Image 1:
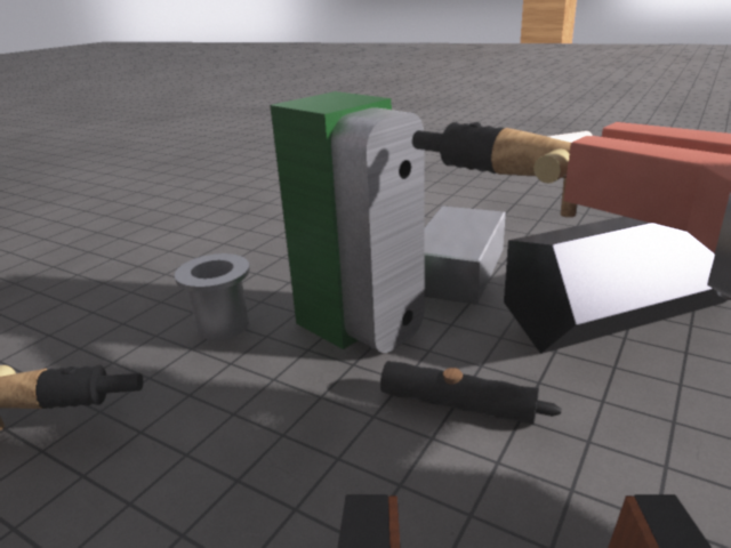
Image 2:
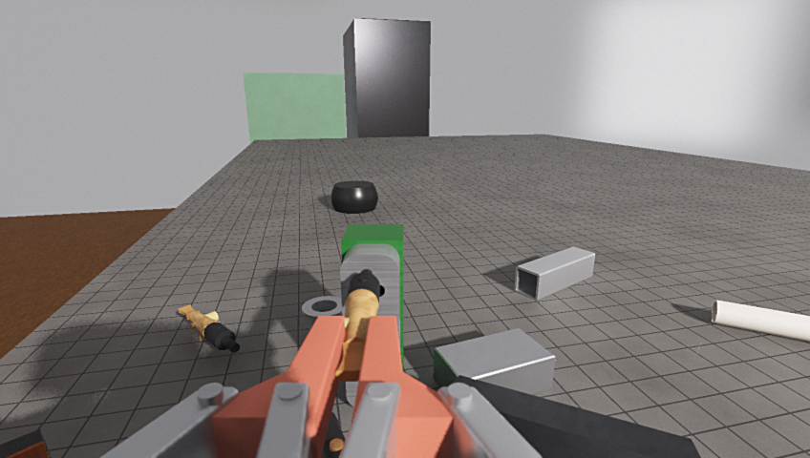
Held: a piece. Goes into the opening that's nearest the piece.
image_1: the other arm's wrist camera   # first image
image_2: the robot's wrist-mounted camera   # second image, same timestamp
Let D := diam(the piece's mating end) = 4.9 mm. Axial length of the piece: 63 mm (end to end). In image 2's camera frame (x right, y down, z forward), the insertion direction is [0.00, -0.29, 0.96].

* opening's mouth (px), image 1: (405, 169)
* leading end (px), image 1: (417, 139)
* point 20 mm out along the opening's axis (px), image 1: (463, 182)
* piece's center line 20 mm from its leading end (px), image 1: (483, 148)
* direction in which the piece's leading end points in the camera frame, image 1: [-0.73, -0.26, 0.63]
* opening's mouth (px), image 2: (378, 290)
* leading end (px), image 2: (366, 274)
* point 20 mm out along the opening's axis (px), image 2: (374, 314)
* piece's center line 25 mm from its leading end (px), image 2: (362, 304)
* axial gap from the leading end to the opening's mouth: 7.7 mm
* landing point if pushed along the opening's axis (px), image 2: (368, 267)
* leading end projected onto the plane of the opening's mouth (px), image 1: (395, 135)
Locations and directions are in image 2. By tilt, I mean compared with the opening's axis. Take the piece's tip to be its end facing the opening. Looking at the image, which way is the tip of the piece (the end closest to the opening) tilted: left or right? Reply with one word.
left
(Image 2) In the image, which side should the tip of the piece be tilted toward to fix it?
Right
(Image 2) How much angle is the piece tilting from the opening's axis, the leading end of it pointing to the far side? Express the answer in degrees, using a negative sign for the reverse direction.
2
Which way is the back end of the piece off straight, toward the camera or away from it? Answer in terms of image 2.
Toward the camera, by 2°.
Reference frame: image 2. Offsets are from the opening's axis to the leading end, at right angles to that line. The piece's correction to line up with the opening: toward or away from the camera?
Away
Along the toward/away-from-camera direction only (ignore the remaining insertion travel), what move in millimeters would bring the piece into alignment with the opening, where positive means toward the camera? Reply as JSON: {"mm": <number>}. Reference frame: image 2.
{"mm": -9.3}
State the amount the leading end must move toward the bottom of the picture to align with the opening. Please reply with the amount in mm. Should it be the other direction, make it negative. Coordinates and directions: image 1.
8.4
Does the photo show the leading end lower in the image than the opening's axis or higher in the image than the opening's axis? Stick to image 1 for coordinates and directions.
higher
